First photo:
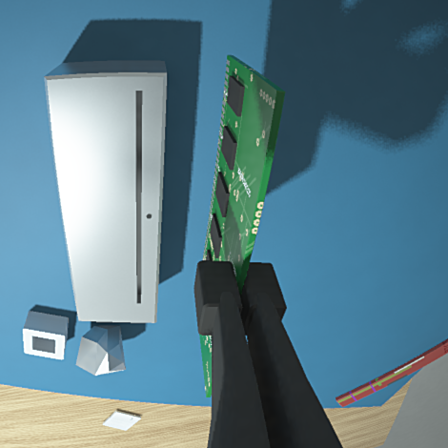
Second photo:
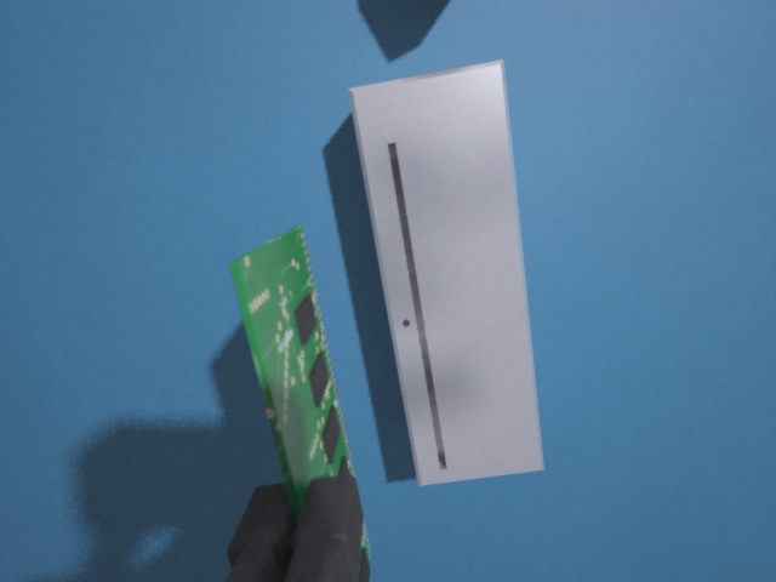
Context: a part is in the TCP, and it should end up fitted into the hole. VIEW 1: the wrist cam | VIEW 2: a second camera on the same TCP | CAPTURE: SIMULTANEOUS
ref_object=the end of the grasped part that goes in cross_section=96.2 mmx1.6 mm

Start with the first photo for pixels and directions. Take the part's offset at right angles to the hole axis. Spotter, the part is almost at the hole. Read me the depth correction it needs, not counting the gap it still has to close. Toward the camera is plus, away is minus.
-12.2 mm
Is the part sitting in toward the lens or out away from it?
in
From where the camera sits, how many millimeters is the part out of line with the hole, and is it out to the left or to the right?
26.5 mm, to the right
